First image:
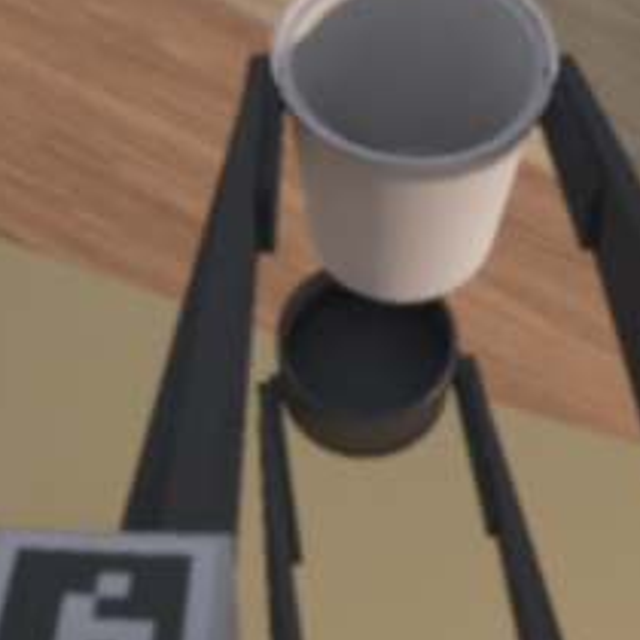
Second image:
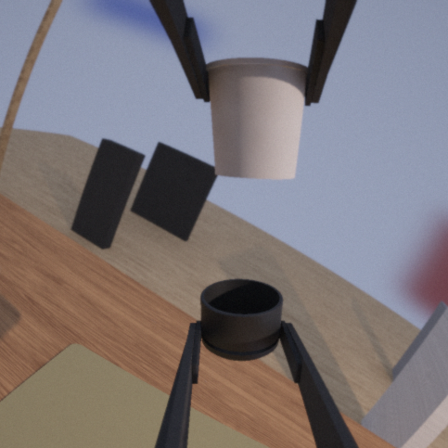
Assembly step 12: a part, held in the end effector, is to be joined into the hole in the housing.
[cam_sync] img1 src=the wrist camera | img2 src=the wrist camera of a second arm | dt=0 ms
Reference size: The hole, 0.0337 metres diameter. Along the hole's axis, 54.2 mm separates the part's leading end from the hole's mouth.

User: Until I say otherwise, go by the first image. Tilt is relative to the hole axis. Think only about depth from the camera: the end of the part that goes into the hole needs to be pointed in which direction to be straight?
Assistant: Away from the camera
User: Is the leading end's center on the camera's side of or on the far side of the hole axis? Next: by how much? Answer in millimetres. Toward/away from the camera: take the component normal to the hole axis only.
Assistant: Camera's side, 4.7 mm
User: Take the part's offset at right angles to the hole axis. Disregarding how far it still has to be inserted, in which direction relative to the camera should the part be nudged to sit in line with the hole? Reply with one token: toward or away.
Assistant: away
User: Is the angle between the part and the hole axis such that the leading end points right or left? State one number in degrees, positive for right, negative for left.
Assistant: 0
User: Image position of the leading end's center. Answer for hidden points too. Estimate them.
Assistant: (400, 221)
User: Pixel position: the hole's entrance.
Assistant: (366, 336)
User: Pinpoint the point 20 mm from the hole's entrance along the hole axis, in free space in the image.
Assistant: (369, 291)
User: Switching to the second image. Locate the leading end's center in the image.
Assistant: (255, 174)
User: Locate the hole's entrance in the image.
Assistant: (241, 295)
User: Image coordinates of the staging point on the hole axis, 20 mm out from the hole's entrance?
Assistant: (243, 253)
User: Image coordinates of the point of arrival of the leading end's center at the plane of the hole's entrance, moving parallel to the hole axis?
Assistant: (249, 301)
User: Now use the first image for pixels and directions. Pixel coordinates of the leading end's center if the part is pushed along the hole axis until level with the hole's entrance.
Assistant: (386, 359)
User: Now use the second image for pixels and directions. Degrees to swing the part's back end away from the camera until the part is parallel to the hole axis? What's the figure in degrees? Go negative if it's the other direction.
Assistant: -3
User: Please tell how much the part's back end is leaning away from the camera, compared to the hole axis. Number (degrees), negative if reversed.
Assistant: +3
